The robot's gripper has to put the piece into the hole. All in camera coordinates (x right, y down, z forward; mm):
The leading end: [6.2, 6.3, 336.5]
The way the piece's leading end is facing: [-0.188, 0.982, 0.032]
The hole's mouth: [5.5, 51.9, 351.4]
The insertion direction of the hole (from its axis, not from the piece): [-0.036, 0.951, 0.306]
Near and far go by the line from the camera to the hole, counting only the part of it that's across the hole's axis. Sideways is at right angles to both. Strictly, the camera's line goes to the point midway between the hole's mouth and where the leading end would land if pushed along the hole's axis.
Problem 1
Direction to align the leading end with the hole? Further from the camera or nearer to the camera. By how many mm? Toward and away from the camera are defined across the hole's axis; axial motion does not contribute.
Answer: 0 mm
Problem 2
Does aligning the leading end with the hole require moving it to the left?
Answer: No
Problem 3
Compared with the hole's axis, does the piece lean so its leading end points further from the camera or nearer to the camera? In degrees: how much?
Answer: Nearer, 16°
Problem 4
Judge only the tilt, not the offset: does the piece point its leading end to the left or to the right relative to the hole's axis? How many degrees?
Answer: Left, 8°
